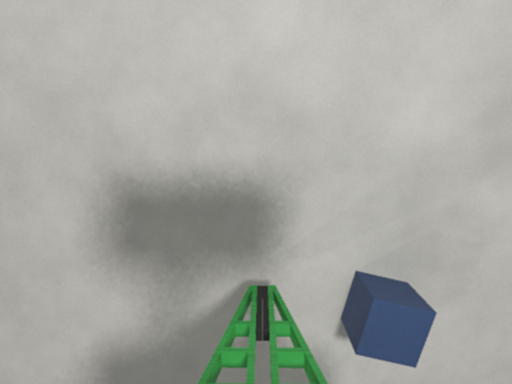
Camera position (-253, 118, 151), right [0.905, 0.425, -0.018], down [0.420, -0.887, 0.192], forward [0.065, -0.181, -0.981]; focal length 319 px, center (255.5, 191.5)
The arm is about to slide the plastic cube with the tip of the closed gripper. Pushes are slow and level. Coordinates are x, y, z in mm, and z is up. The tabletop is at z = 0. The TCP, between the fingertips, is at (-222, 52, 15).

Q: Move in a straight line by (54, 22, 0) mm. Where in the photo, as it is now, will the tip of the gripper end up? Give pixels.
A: (389, 296)

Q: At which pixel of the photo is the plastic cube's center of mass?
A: (383, 315)

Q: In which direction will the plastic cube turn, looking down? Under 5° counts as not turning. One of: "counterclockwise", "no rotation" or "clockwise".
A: clockwise

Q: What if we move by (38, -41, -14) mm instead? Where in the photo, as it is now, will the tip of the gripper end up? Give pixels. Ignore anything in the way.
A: (292, 368)

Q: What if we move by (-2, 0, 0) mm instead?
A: (258, 287)

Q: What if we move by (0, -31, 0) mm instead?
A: (235, 342)

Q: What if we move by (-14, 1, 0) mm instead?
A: (236, 275)
